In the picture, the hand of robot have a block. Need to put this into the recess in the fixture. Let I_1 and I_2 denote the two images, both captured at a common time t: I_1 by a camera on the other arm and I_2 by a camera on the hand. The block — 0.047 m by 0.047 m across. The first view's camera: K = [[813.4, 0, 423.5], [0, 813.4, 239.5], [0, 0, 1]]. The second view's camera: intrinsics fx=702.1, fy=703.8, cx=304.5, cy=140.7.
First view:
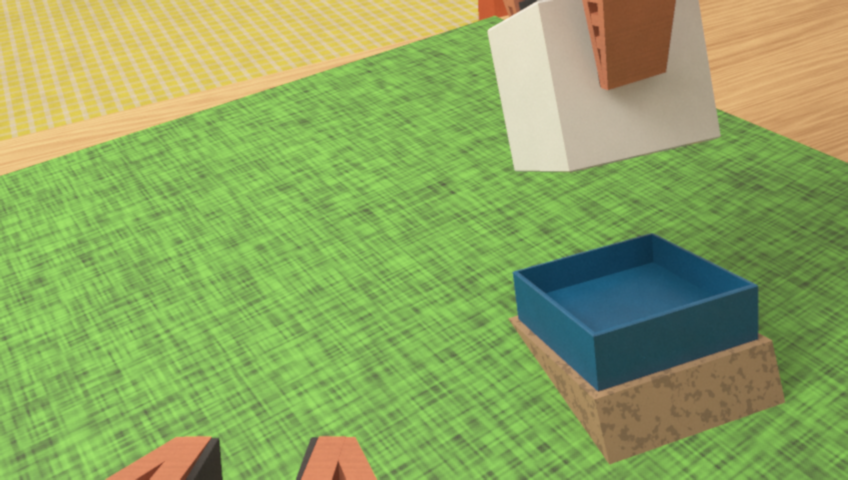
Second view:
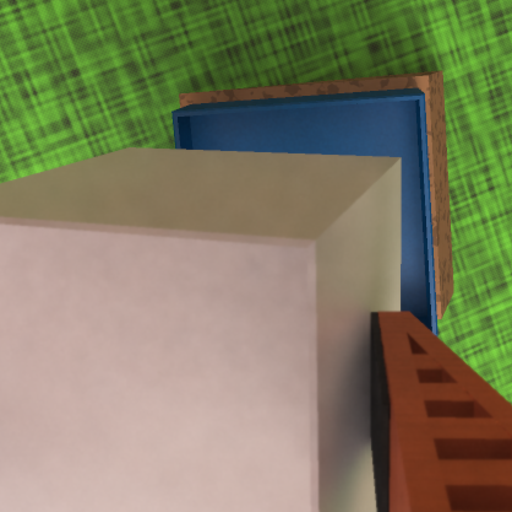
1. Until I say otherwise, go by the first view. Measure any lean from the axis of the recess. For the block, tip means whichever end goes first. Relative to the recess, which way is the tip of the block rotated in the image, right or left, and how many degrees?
Right, 6.0 degrees

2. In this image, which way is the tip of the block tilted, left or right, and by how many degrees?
Right, 6.0 degrees

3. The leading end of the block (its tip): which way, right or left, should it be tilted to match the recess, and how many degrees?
Left, 6.0°

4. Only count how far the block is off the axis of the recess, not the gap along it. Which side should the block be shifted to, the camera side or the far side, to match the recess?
The camera side, 4.0 mm.

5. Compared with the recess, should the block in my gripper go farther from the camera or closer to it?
It should go closer to the camera.

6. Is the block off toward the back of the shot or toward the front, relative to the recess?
Toward the back

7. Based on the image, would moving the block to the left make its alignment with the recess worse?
Yes

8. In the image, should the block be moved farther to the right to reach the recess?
Yes

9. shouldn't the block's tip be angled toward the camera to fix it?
no

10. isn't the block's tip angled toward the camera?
yes
